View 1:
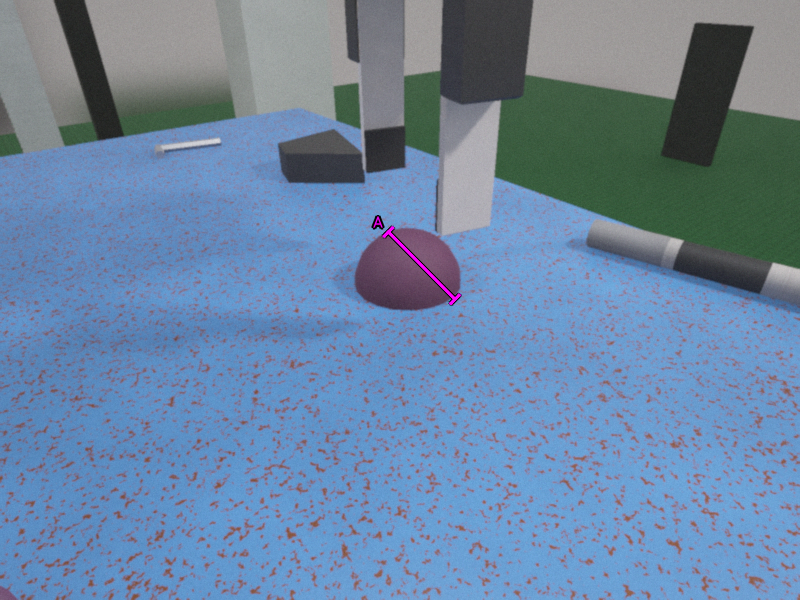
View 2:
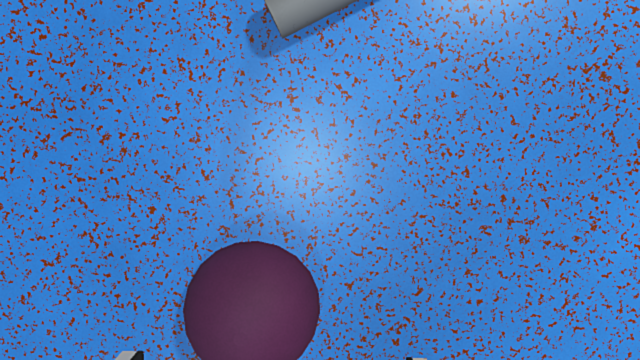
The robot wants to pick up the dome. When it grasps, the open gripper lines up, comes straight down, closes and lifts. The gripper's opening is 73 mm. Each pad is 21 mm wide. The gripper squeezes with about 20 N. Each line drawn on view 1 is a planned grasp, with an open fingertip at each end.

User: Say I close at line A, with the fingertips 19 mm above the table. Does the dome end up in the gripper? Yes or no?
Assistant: No

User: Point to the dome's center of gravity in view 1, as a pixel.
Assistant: (407, 263)
